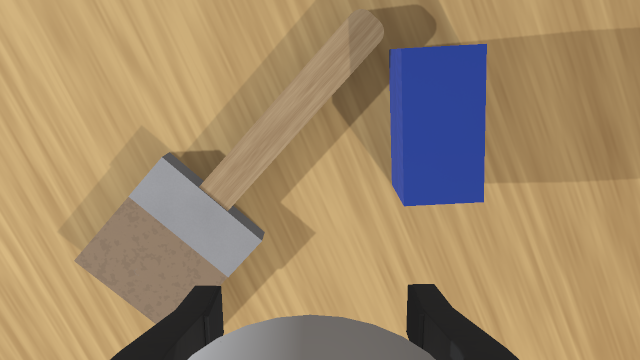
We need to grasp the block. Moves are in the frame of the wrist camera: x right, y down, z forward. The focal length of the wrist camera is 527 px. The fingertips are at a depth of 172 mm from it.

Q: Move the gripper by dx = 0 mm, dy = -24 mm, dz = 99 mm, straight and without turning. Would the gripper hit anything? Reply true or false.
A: true
